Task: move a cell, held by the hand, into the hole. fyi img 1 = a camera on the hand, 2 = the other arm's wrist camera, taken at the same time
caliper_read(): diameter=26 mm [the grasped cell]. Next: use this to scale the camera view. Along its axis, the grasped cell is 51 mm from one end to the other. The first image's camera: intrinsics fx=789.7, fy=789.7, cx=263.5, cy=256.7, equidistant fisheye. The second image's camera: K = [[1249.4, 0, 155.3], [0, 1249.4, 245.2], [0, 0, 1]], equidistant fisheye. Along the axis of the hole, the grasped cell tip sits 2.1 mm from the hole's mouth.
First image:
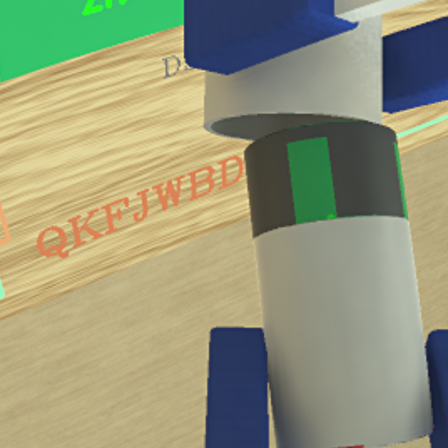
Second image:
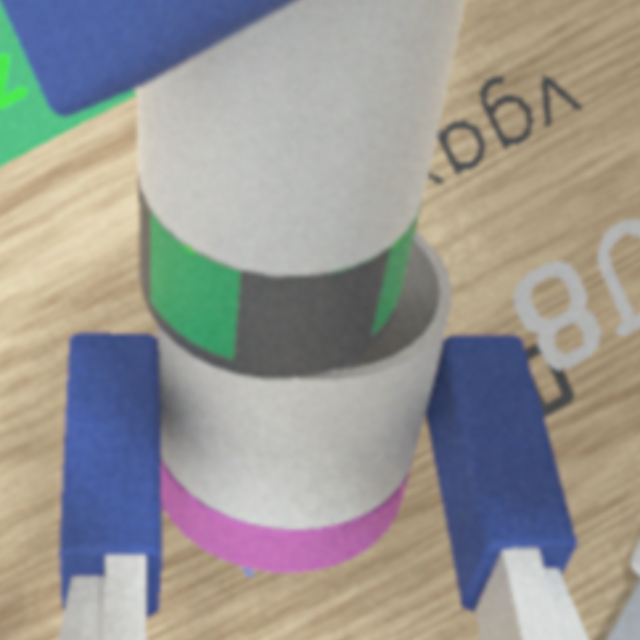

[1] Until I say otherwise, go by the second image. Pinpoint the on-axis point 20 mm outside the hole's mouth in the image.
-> (328, 110)
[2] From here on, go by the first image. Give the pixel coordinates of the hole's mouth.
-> (292, 129)
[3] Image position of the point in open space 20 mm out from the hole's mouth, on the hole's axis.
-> (290, 248)
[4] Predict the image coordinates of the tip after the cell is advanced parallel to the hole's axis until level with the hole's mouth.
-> (320, 131)
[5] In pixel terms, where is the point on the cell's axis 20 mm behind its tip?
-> (334, 260)
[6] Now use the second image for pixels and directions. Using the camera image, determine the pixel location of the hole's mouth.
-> (306, 275)
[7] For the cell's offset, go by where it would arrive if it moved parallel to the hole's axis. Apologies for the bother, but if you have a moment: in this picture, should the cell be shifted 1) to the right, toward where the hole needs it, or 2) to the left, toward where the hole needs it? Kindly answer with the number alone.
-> 1
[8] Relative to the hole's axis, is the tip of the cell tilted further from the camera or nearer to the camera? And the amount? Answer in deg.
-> further, 10°
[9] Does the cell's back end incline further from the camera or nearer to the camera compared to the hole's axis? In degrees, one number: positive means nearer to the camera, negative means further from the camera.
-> 10
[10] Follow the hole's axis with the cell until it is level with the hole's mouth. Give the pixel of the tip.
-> (268, 291)
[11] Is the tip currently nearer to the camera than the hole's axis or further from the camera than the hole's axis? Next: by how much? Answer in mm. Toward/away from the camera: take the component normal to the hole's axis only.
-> nearer, 3.1 mm
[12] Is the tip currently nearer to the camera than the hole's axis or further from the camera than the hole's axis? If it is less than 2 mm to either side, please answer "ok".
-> nearer
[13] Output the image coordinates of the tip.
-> (270, 274)
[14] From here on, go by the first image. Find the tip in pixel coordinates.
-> (319, 143)
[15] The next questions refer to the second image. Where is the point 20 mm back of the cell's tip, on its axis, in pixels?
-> (286, 127)
